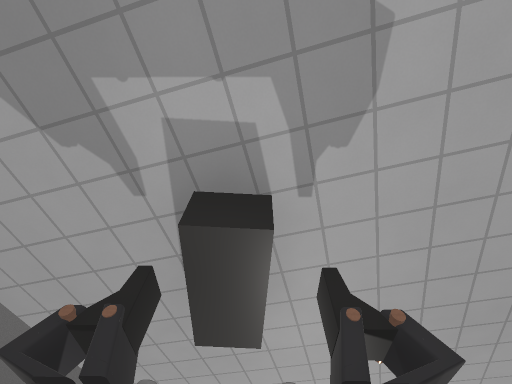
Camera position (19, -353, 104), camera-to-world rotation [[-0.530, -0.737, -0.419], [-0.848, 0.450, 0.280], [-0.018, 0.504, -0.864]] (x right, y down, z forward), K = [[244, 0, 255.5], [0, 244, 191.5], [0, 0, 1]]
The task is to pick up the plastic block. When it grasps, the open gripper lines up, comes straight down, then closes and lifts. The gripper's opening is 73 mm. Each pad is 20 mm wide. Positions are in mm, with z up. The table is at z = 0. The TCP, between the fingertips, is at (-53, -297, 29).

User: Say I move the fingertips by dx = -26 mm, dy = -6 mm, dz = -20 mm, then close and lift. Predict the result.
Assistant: A finger hits the plastic block on the way in.

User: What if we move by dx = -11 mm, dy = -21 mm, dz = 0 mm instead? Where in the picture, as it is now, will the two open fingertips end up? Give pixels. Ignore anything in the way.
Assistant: (209, 278) and (373, 280)
